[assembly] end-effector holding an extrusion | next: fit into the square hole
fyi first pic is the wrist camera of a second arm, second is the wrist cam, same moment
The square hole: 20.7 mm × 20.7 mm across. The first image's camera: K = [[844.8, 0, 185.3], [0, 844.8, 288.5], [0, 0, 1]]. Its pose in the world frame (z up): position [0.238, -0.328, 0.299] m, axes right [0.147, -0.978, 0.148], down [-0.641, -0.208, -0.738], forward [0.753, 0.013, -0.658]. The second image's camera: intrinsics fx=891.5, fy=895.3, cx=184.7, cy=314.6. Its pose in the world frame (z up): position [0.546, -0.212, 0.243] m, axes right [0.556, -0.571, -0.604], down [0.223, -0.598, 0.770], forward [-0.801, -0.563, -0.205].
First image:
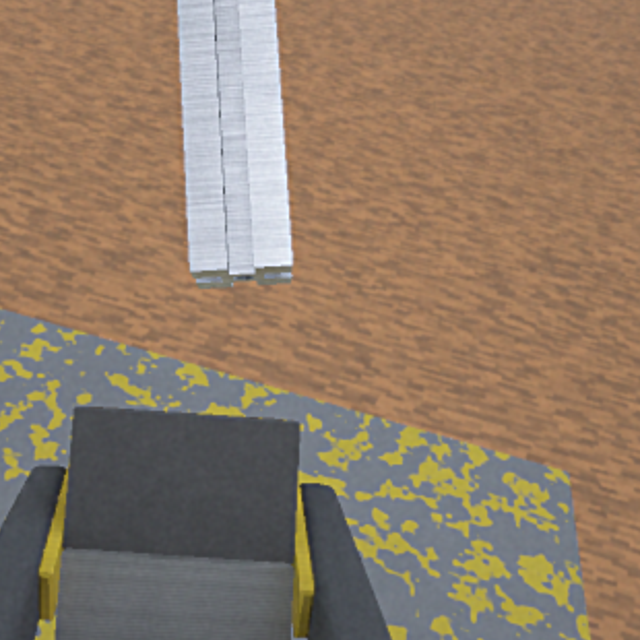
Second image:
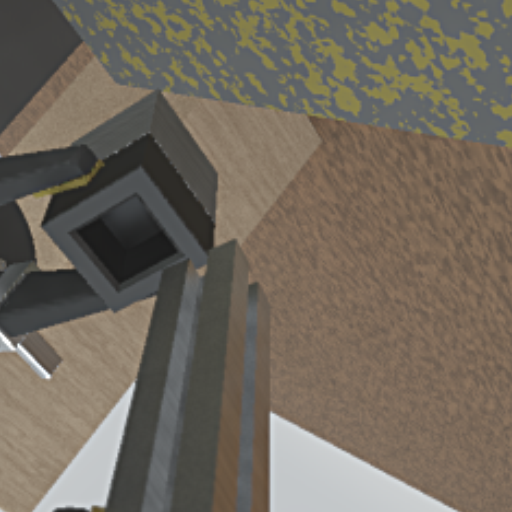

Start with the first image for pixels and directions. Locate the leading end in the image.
(243, 277)

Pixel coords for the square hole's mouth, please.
(187, 413)

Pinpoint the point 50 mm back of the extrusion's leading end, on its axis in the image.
(230, 51)

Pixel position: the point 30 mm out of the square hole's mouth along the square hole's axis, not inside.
(198, 243)

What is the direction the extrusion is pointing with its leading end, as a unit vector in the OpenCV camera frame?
[0.04, 0.98, -0.18]

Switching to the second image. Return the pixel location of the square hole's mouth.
(127, 244)

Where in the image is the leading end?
(217, 287)

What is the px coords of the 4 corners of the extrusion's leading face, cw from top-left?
(162, 269), (236, 238), (270, 305), (199, 333)

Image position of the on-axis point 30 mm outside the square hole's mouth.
(113, 306)

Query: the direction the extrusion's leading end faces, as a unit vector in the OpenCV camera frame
[0.09, -0.48, 0.87]

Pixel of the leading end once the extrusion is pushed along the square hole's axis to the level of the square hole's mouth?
(219, 229)

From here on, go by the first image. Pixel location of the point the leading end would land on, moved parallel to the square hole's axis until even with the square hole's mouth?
(235, 415)

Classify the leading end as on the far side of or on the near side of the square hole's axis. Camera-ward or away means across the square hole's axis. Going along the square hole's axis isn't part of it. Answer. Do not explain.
far side

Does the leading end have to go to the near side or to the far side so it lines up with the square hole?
near side

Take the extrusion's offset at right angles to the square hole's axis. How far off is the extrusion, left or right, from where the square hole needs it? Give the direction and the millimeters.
9.0 mm right

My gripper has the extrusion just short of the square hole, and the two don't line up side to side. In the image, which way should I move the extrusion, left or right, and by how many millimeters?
Left, 9.0 mm

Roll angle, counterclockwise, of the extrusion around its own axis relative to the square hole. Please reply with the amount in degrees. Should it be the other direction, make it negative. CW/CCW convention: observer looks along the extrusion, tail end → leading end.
-6

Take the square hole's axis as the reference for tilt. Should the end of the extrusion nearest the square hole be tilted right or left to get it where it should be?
left

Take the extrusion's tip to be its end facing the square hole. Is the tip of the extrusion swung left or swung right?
It's swung right.
